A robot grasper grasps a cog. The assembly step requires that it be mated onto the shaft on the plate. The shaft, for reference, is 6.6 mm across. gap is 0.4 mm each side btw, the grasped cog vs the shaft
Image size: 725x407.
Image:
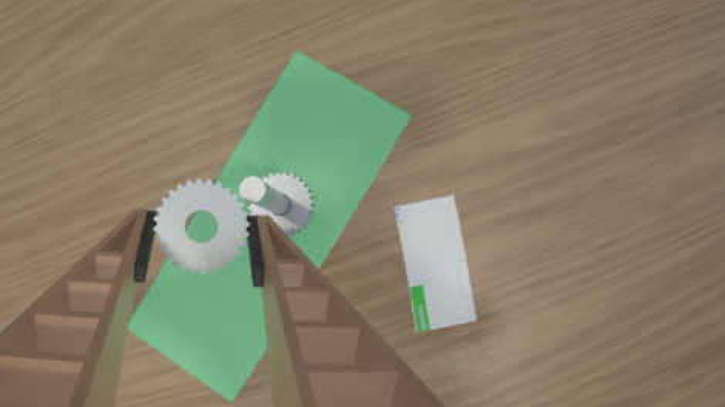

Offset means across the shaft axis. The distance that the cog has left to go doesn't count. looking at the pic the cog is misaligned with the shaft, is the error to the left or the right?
to the left
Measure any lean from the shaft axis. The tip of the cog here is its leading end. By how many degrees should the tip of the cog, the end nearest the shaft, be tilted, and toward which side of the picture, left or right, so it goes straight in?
15.8° to the right
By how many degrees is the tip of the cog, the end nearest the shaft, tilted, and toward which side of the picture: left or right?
15.8° to the left
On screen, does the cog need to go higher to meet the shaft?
Yes
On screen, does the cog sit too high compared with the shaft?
No
